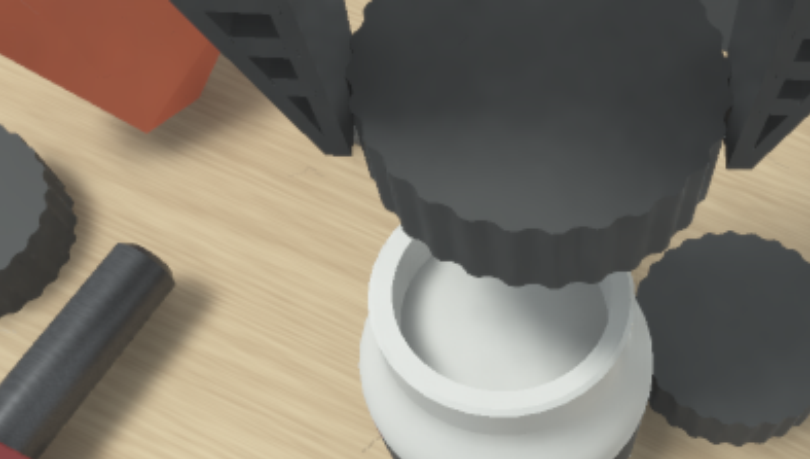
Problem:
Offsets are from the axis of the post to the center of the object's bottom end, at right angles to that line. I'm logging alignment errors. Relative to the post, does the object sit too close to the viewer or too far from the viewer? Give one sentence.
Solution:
It sits too far from the viewer.
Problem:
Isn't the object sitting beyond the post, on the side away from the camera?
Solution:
Yes
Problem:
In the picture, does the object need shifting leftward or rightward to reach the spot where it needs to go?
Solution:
It needs shifting leftward.
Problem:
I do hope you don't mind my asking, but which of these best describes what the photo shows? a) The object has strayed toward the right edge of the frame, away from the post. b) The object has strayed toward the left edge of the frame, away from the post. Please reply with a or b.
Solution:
a
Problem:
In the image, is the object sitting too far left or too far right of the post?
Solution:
Right
